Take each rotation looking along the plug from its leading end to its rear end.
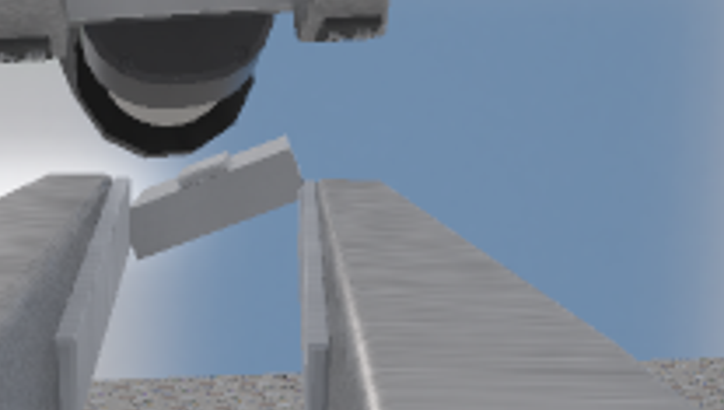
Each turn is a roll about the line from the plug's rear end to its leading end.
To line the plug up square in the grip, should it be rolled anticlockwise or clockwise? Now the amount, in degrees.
anticlockwise, 22 deg
